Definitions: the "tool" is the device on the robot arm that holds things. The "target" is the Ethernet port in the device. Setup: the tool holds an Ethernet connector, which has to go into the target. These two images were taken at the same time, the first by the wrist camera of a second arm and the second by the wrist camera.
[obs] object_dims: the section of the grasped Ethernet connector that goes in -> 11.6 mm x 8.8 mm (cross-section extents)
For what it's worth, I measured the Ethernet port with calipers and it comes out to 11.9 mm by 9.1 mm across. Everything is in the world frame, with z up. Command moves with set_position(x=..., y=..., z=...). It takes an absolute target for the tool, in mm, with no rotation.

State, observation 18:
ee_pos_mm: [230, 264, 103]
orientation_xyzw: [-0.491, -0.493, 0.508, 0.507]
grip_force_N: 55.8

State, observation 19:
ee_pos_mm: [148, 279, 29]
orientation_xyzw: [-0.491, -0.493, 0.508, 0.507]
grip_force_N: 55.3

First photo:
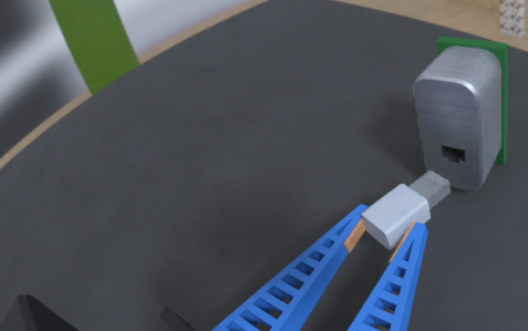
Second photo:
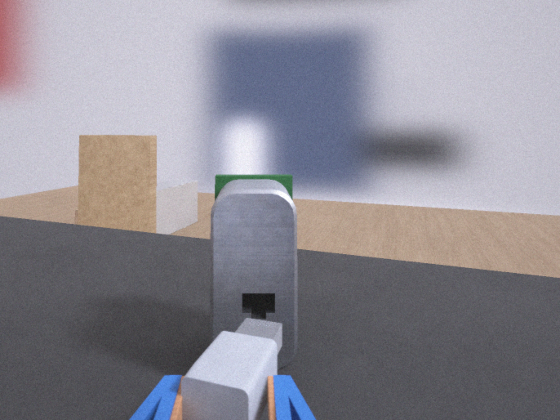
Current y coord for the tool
279
